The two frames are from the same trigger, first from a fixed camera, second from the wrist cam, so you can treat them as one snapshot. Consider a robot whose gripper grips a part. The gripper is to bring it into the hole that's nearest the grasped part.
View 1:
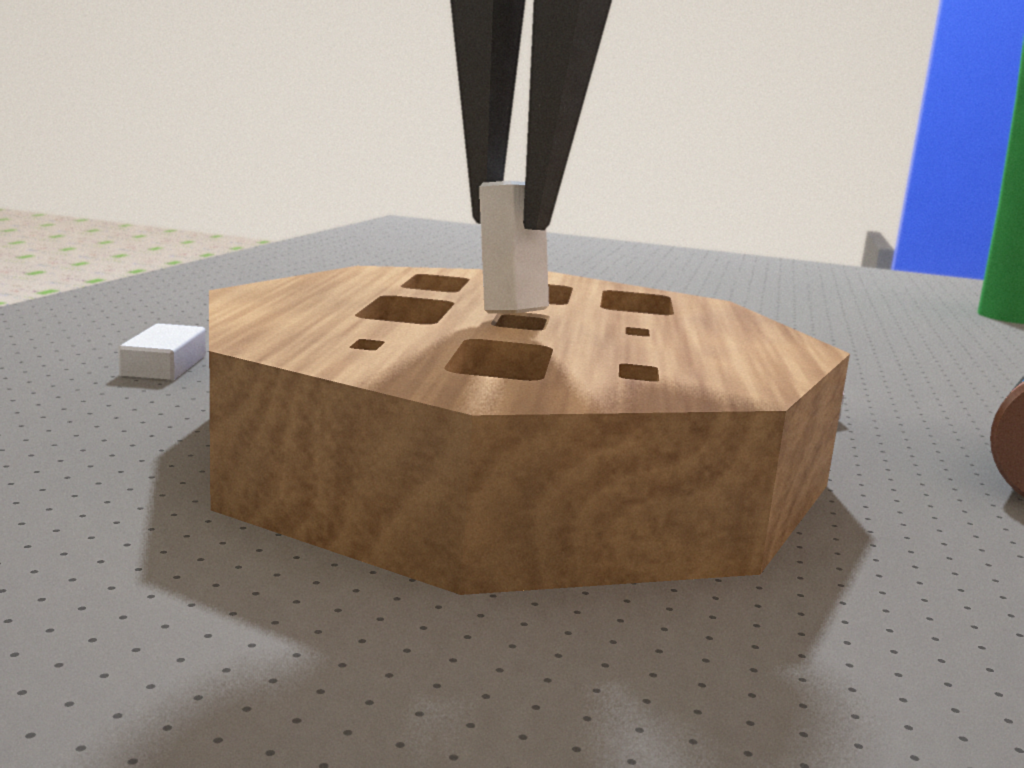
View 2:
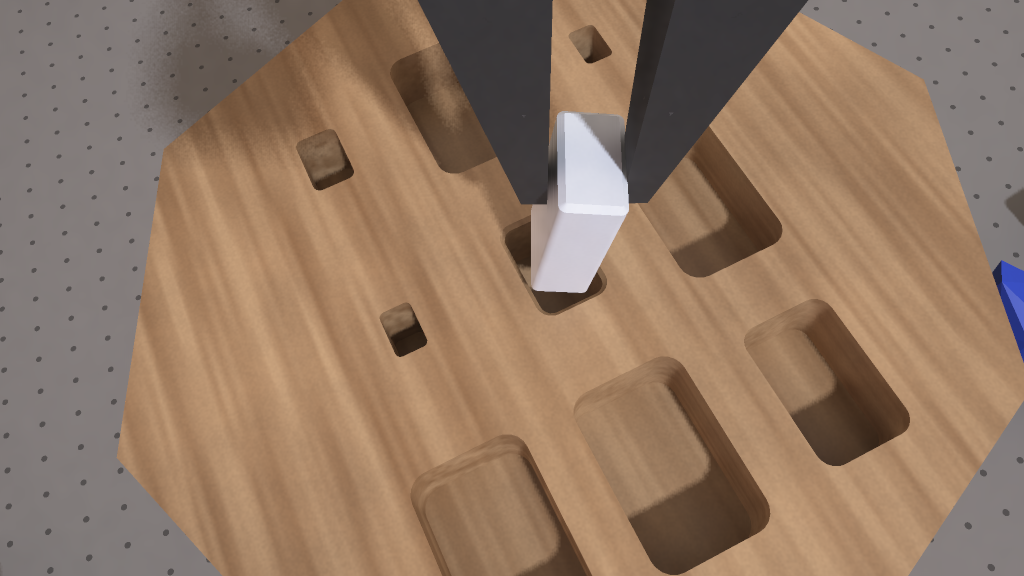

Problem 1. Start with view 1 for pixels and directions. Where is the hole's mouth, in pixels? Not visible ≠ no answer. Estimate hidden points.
[521, 320]
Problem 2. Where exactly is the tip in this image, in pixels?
[517, 311]
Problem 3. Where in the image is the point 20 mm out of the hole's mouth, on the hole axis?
[526, 257]
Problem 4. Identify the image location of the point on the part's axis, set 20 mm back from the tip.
[514, 247]
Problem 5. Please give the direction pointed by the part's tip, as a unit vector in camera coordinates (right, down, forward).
[0.04, 0.99, 0.14]
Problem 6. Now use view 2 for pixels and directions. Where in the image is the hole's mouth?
[552, 259]
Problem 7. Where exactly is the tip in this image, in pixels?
[558, 250]
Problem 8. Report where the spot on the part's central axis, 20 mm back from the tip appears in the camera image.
[573, 209]
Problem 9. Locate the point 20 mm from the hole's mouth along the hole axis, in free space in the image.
[550, 214]
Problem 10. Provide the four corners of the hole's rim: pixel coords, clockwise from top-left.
[500, 233], [558, 206], [607, 286], [546, 315]
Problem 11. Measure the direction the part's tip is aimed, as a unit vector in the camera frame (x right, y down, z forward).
[-0.10, 0.36, 0.93]
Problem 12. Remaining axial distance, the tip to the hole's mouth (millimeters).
3 mm
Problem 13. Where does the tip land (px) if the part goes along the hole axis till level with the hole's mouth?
[558, 256]
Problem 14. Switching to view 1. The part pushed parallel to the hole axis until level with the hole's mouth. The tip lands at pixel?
[516, 319]
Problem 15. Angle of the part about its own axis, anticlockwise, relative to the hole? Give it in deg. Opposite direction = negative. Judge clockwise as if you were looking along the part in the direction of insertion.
-26
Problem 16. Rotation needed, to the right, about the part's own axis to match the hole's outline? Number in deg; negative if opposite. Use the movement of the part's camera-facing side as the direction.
26
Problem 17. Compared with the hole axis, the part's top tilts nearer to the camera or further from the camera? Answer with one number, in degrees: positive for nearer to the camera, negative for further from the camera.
-8
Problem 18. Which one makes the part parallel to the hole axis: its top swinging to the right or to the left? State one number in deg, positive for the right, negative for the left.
7
